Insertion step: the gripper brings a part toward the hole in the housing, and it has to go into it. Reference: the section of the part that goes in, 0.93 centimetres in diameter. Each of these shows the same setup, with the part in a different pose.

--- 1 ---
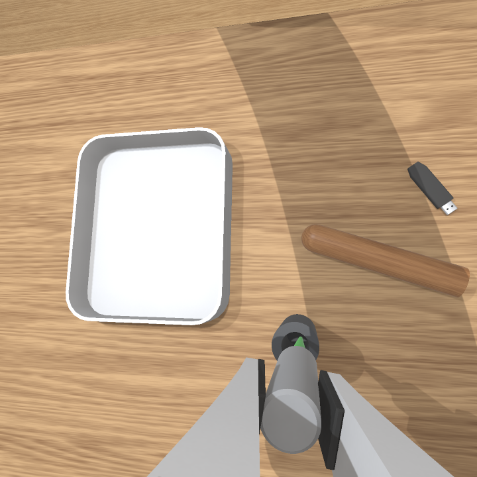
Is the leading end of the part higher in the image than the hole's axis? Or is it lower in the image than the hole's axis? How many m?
higher, 0.0049 m

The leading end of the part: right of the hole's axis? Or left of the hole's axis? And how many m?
right, 0.0031 m
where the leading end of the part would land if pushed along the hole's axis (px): [300, 336]

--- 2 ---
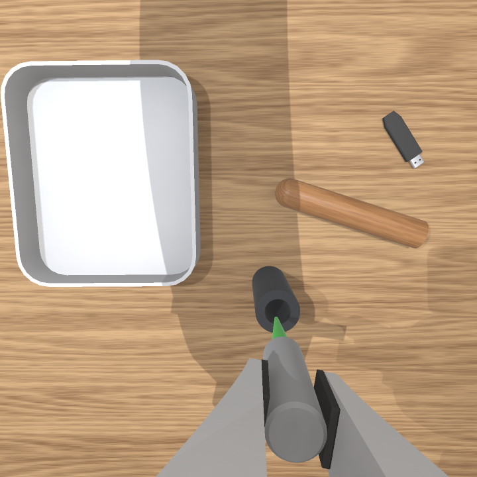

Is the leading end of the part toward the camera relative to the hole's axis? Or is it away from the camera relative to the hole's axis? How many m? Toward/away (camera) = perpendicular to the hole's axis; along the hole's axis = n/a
toward, 0.0016 m

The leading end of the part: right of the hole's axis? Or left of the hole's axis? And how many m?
left, 0.0018 m
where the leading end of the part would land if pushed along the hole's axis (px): [273, 310]

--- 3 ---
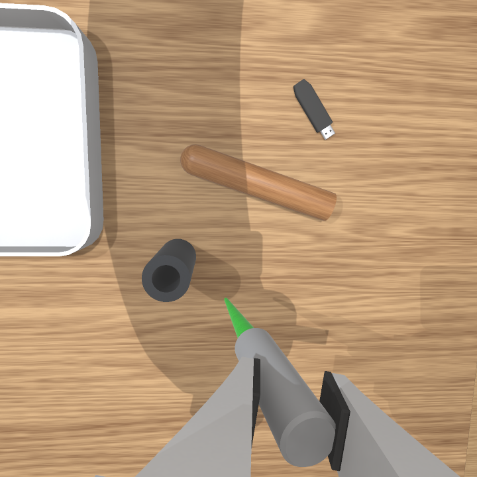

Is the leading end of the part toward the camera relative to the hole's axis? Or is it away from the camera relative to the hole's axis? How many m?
away, 0.0039 m

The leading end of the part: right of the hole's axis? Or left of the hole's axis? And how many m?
right, 0.0329 m
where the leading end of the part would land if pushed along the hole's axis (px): [225, 295]

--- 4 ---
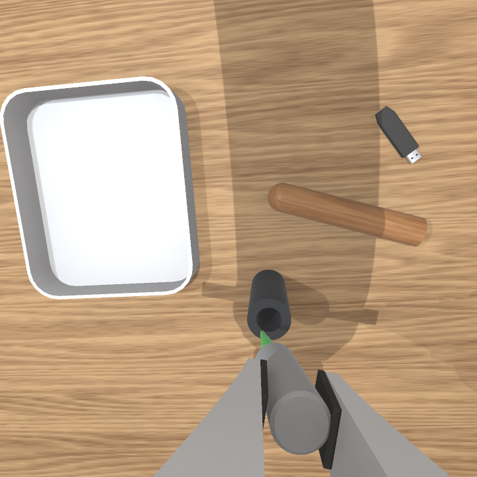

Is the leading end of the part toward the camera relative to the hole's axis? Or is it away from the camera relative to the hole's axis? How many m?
toward, 0.0001 m

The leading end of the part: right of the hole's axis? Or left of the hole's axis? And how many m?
left, 0.0039 m
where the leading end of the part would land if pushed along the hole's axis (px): [262, 319]

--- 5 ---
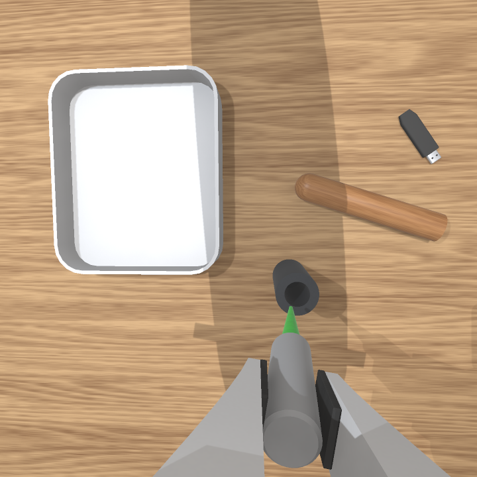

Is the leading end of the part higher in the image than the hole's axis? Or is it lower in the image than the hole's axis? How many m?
lower, 0.0023 m

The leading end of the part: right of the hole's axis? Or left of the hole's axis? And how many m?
left, 0.0054 m
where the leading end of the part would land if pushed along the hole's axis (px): [288, 297]

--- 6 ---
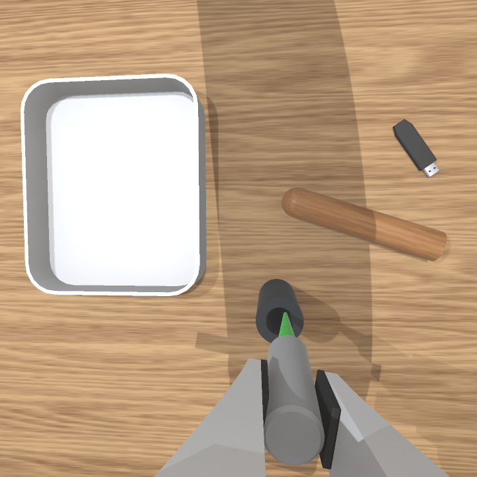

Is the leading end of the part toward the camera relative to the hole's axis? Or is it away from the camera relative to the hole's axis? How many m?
toward, 0.0040 m

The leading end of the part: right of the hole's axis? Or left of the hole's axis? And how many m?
right, 0.0036 m
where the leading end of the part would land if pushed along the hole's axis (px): [285, 313]
